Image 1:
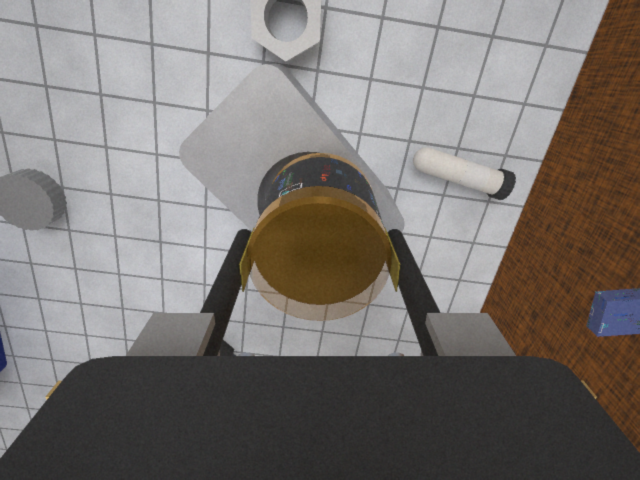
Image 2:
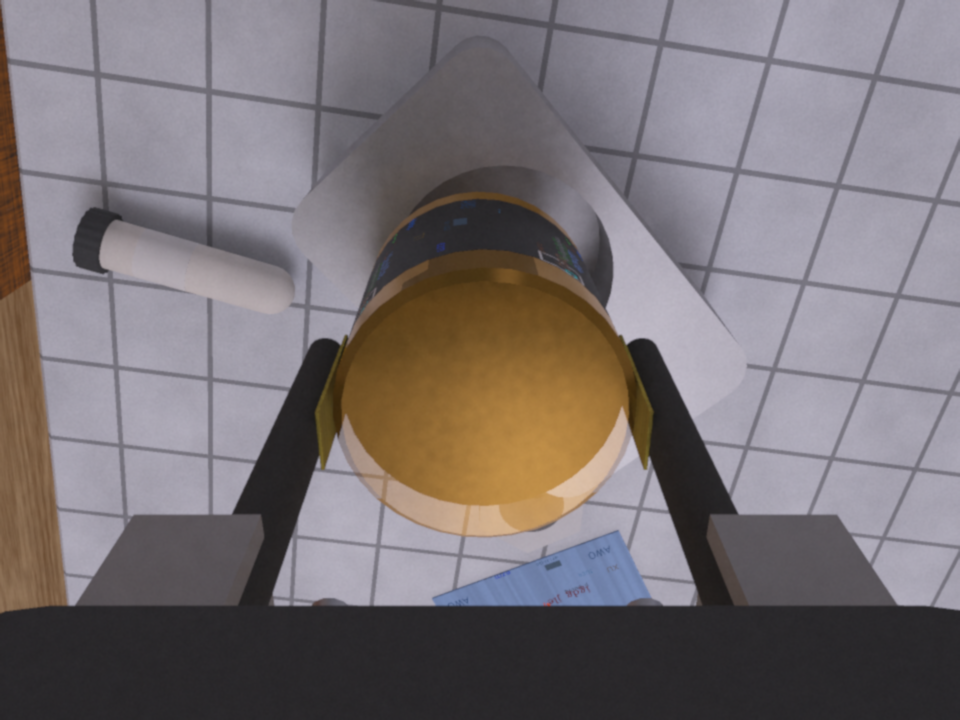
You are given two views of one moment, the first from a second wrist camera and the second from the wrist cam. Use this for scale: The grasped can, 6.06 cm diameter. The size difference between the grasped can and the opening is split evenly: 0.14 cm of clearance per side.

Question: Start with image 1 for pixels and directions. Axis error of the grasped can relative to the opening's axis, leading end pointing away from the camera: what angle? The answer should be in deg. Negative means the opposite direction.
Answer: -2
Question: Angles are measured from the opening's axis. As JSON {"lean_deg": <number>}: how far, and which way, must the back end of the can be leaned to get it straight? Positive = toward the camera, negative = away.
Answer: {"lean_deg": 2}
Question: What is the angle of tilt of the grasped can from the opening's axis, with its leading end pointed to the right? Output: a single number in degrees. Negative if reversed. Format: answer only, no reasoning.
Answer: 1
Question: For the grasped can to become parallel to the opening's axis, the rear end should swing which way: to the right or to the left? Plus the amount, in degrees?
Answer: 1° right
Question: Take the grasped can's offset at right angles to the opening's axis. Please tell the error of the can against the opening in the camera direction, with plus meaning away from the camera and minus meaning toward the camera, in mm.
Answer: -4 mm
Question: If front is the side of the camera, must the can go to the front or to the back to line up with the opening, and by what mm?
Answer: To the back, 4 mm.
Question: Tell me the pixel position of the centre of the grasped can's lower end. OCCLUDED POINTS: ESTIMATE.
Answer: x=320, y=203
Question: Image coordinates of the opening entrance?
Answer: x=309, y=204
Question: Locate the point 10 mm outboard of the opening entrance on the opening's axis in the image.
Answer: x=309, y=210
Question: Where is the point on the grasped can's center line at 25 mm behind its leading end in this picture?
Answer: x=320, y=222
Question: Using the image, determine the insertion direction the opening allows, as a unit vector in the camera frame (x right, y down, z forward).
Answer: [0.00, -0.44, 0.90]
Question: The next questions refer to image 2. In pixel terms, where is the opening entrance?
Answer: x=502, y=277
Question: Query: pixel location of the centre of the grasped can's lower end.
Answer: x=479, y=299
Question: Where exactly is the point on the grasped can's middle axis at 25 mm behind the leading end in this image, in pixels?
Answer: x=480, y=333
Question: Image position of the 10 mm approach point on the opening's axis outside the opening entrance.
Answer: x=503, y=289
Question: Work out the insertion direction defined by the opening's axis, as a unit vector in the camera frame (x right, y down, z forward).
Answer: [0.00, -0.44, 0.90]
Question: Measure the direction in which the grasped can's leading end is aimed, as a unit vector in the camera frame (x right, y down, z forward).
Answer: [-0.02, -0.41, 0.91]
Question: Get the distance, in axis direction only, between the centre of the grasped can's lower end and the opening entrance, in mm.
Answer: 8
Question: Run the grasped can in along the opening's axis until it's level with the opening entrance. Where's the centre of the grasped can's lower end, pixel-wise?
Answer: x=479, y=288
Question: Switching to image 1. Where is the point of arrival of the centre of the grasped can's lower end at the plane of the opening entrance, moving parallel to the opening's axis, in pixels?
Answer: x=320, y=199
